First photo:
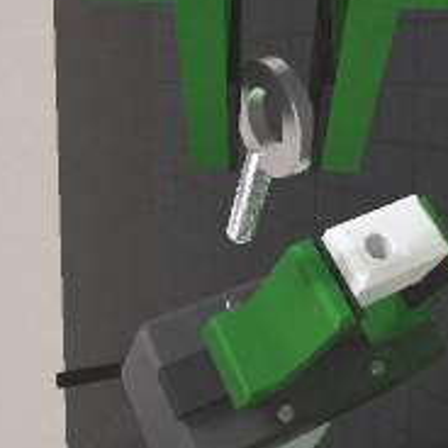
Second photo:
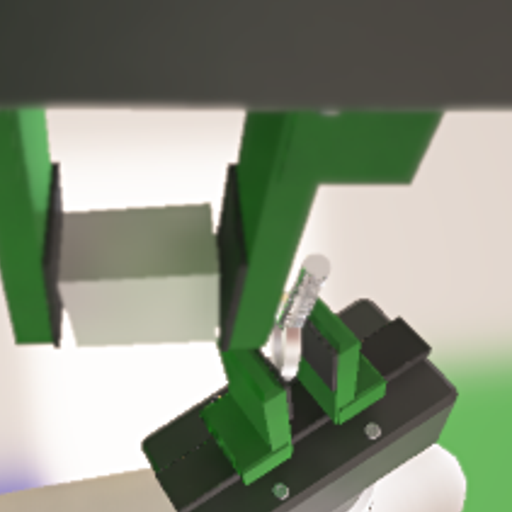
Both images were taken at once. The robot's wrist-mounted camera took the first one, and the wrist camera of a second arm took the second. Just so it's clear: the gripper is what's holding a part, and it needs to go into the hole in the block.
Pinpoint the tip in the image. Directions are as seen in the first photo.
(240, 233)

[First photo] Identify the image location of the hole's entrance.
(379, 245)

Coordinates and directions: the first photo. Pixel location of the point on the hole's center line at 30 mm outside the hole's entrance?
(432, 182)

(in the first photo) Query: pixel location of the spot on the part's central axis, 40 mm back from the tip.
(276, 102)

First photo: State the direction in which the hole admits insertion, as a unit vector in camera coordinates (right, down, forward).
[-0.16, 0.53, 0.83]

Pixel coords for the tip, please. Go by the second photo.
(317, 264)

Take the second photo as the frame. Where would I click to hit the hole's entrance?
(170, 319)

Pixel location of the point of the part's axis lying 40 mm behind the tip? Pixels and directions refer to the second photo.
(281, 341)

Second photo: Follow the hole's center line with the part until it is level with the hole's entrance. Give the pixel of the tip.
(318, 255)

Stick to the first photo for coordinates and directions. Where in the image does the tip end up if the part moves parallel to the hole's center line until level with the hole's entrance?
(238, 238)

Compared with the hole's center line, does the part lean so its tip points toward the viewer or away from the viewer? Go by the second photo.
Toward

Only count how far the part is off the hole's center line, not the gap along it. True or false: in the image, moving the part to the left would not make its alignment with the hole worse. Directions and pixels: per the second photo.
True

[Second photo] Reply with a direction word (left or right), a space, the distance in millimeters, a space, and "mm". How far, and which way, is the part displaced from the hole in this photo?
right 27.7 mm

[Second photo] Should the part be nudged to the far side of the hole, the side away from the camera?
No
